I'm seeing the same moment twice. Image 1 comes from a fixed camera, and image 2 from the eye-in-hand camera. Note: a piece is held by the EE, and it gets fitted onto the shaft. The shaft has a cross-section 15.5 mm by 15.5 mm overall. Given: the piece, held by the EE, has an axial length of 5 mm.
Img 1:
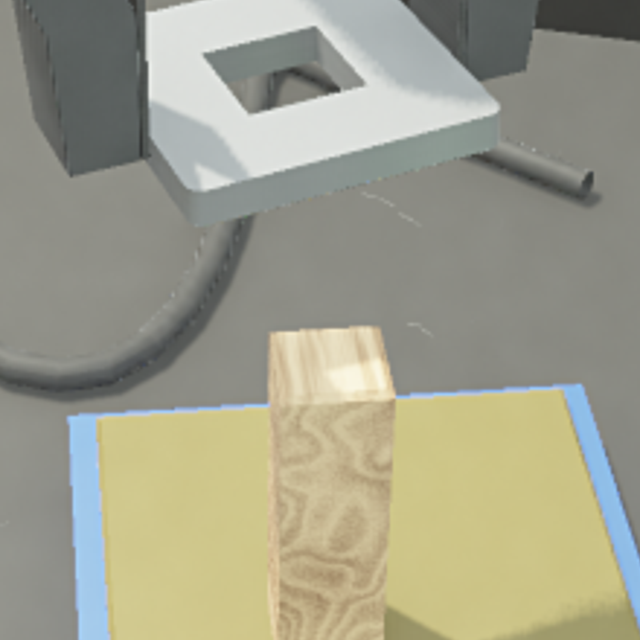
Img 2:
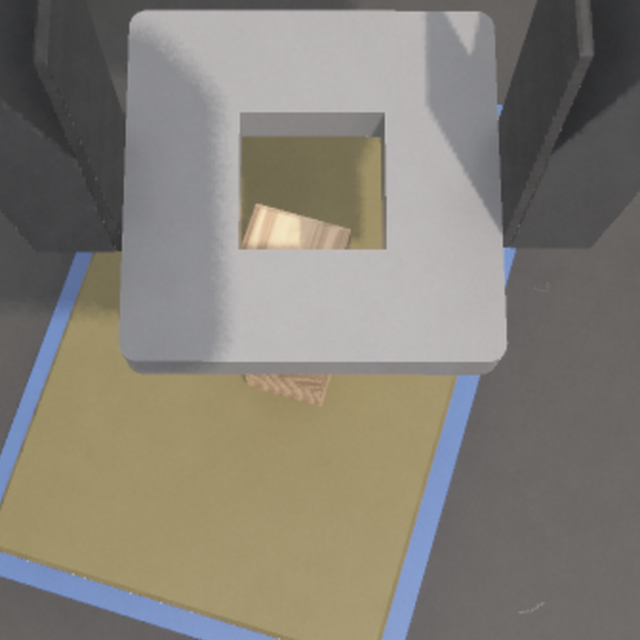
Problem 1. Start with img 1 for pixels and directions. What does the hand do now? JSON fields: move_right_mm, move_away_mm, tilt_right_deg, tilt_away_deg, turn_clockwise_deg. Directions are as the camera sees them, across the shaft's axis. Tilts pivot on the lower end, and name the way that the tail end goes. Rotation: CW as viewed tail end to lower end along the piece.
{"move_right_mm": 7.1, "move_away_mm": -6.4, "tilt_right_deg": 2, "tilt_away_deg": 0, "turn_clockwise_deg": 17}
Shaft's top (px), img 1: [331, 359]
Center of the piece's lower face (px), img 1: [284, 105]
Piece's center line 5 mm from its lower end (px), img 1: [283, 72]
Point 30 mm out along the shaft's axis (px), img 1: [337, 180]
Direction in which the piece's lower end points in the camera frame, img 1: [0.03, 0.82, 0.58]
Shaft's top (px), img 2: [288, 258]
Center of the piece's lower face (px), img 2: [311, 201]
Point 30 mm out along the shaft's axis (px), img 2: [281, 163]
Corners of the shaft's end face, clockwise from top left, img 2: [259, 207], [342, 230], [317, 309], [233, 286]
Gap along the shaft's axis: 37 mm
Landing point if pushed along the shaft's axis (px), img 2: [313, 311]
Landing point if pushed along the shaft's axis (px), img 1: [281, 329]

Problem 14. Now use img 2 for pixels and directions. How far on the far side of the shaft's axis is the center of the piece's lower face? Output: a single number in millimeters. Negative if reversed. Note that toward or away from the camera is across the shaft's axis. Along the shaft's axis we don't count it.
-9

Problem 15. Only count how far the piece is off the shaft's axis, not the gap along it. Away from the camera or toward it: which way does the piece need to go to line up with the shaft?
away
